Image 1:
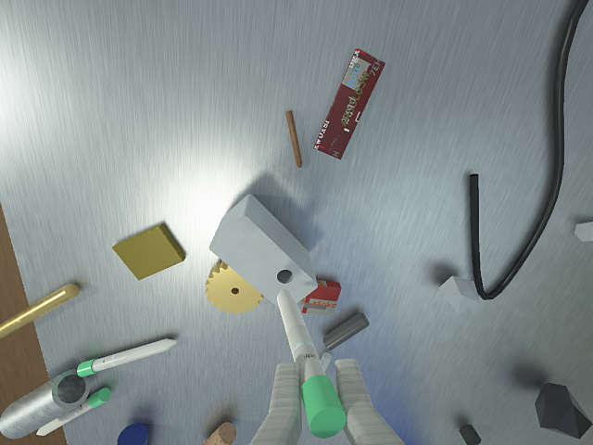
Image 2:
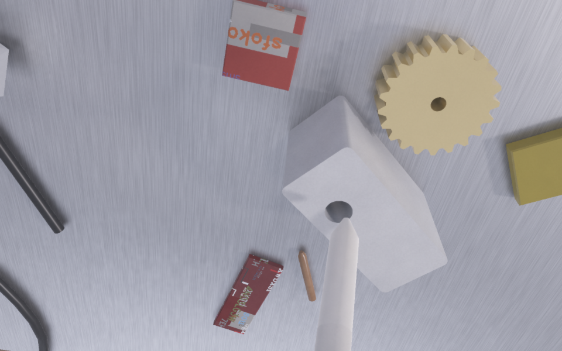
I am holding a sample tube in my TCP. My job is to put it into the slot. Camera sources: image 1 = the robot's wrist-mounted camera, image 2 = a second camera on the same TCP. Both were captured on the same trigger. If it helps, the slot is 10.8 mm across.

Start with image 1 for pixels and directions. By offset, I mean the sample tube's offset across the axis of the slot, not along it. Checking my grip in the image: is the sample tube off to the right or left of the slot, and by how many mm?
Left, 2.2 mm
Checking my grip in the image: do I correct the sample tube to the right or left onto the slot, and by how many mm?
Right, 2.2 mm
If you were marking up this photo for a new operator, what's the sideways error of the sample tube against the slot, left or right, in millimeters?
Left, 2.2 mm
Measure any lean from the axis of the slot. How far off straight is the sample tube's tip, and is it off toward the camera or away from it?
8.5°, away from the camera
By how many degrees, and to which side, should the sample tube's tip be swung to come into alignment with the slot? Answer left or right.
7.5 degrees, right
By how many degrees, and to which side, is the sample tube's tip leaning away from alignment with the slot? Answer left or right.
7.5 degrees, left
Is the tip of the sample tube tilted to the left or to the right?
The tip is tilted to the left.
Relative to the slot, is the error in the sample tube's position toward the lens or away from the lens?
Away from the lens
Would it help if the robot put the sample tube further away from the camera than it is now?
No
